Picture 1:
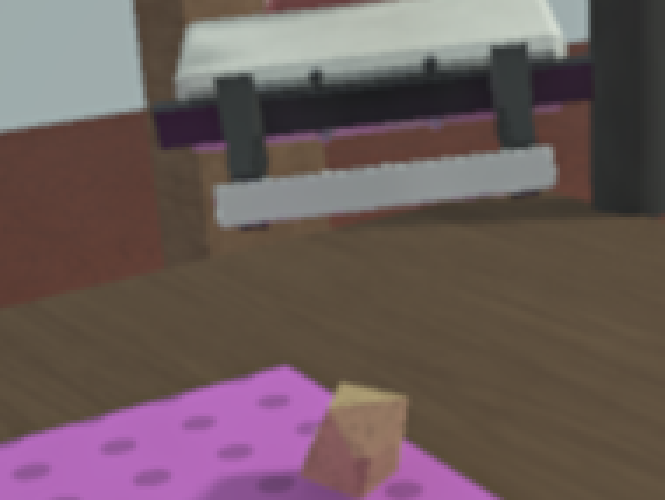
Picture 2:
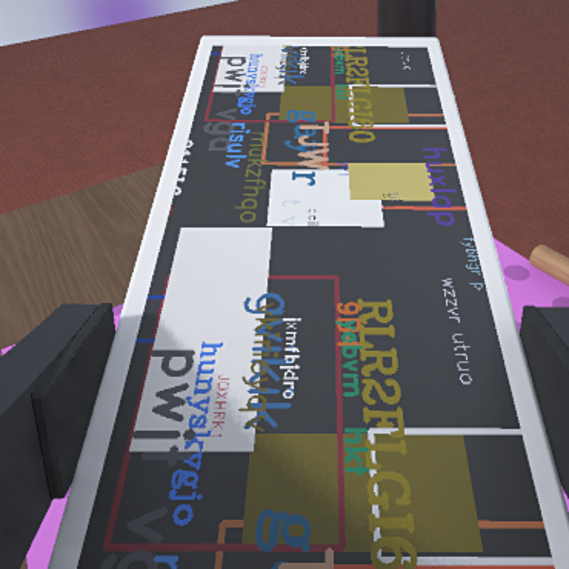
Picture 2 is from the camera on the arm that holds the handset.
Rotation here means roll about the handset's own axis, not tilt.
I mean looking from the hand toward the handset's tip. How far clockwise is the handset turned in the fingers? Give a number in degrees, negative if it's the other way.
0.0
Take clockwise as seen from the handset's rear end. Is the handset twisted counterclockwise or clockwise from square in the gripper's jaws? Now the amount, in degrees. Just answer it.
0.0°
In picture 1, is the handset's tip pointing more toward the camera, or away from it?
Toward
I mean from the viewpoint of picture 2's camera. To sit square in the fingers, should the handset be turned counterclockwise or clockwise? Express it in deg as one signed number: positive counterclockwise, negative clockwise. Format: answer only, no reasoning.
0.0
